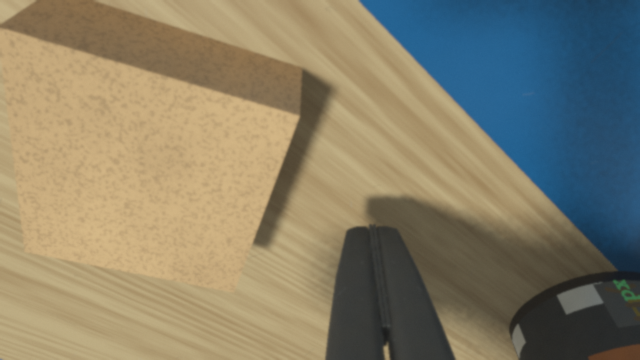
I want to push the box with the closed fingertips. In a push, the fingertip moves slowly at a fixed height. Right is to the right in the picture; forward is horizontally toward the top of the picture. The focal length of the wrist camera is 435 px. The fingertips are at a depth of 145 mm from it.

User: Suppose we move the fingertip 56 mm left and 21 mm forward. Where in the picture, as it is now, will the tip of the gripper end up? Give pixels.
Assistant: [189, 189]

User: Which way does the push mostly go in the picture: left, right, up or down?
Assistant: left

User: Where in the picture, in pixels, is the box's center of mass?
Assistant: [158, 163]

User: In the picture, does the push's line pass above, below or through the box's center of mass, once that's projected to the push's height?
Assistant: Through it

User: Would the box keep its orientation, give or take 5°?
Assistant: Yes.
